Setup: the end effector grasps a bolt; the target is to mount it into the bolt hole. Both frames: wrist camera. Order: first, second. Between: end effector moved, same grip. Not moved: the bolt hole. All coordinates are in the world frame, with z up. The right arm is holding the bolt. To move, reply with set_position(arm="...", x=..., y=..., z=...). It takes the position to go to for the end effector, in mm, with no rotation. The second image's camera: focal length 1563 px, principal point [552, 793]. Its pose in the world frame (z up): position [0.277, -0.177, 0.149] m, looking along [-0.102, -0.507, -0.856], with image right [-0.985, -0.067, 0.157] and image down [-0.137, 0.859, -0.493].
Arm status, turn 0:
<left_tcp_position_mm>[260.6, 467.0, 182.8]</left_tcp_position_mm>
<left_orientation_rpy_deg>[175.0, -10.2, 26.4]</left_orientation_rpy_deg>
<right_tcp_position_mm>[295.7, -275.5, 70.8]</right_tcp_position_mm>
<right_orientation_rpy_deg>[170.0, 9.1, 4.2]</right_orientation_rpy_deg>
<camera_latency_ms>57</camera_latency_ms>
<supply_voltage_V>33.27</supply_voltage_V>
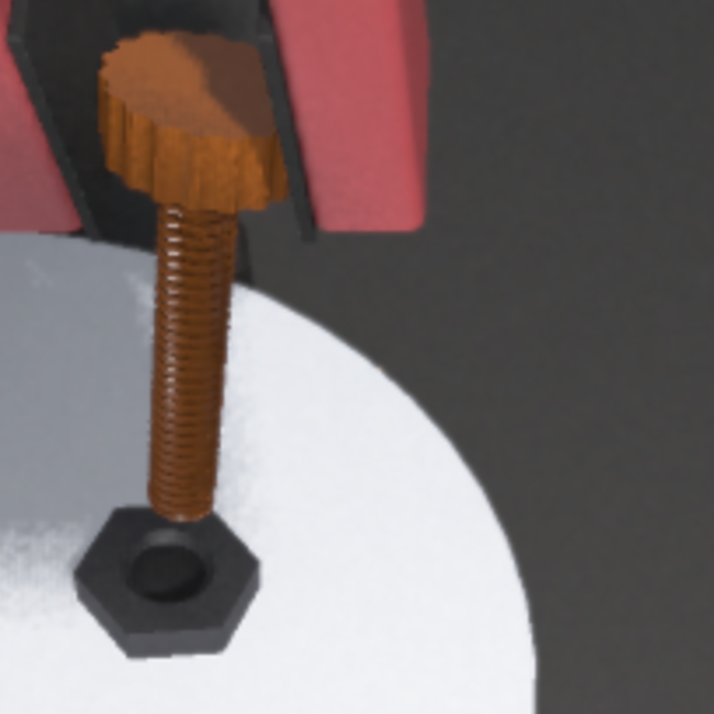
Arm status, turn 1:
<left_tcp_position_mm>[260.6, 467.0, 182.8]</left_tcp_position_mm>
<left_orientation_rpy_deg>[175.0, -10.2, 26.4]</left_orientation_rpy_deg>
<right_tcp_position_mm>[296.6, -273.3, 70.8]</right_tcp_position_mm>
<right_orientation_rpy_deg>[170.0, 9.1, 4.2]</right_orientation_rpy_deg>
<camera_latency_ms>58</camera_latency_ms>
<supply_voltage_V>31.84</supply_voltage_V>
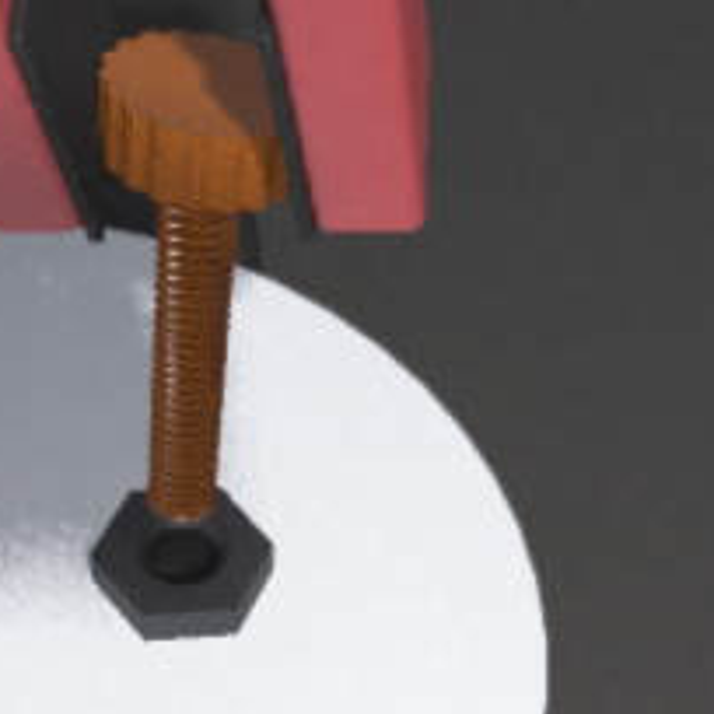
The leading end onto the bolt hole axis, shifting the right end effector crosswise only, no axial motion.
set_position(arm="right", x=296.6, y=-272.5, z=70.8)

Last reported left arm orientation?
[175.0, -10.2, 26.4]

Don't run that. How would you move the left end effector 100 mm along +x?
set_position(arm="left", x=360.6, y=467.0, z=182.8)

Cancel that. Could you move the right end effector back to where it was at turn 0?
set_position(arm="right", x=295.7, y=-275.5, z=70.8)
